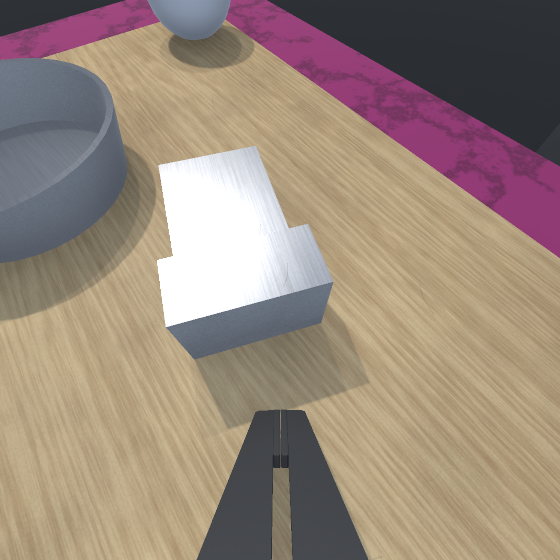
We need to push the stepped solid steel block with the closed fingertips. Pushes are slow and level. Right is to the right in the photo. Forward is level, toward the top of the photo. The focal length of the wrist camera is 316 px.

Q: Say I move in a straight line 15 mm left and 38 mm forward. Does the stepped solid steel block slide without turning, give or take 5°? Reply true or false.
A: true
